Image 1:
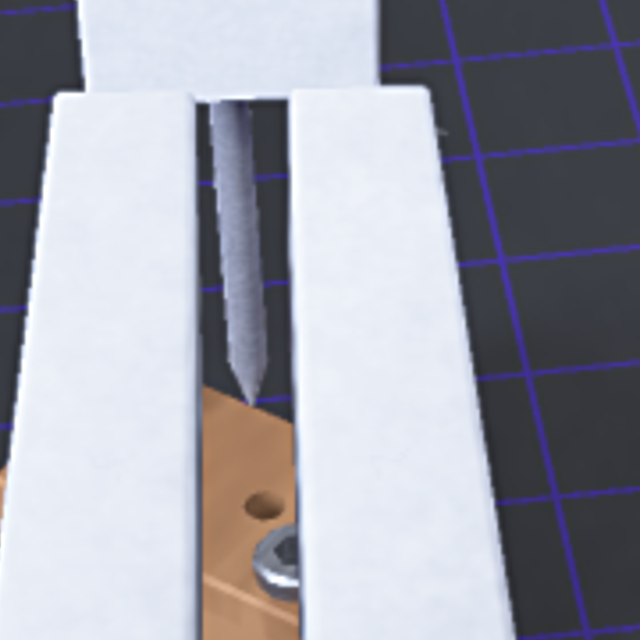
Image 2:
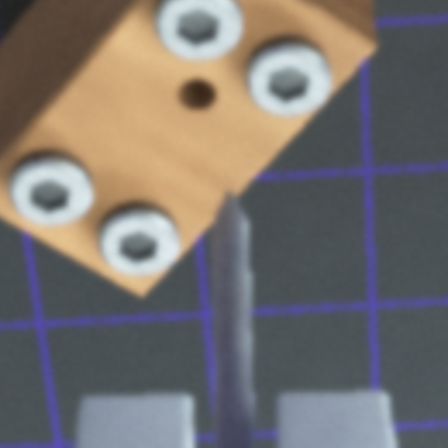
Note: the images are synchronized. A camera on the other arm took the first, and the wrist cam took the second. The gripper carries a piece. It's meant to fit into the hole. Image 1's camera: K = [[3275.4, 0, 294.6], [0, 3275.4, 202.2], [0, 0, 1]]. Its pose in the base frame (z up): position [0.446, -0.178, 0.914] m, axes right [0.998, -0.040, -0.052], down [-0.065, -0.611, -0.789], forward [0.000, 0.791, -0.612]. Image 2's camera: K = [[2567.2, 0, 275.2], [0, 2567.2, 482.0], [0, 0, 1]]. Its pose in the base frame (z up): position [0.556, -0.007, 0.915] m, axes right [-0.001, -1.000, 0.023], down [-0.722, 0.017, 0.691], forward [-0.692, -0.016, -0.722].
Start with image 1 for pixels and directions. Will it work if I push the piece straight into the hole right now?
No. Shift the piece 2.3 mm away from the camera. Then push it straight in.
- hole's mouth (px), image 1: (265, 505)
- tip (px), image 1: (252, 403)
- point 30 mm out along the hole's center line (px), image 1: (239, 173)
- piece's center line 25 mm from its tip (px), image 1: (229, 112)
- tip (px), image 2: (228, 191)
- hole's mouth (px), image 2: (197, 94)
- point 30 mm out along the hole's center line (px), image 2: (197, 353)
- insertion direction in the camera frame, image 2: [-0.02, -0.69, 0.72]
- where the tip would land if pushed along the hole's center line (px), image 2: (227, 97)
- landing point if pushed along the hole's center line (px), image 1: (262, 527)
